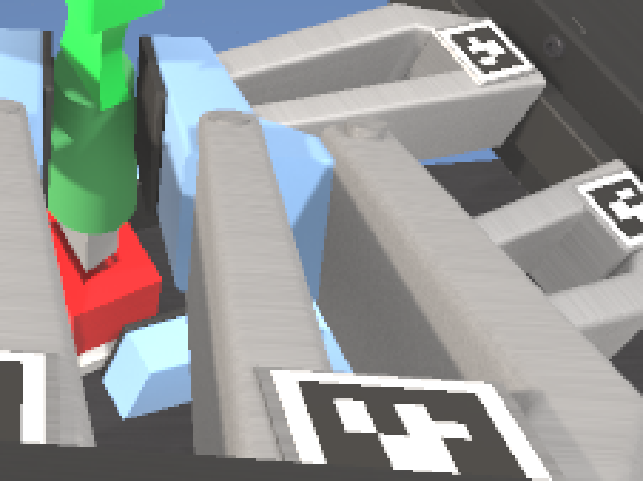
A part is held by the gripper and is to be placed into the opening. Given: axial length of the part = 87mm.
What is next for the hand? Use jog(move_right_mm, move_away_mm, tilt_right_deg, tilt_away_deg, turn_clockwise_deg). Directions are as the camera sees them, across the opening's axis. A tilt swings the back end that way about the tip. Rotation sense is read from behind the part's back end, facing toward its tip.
jog(0.0, -0.1, 0, 0, 0)
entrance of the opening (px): (86, 243)
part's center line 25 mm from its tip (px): (89, 158)
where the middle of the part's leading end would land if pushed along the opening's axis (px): (86, 242)
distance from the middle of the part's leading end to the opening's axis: 0 mm
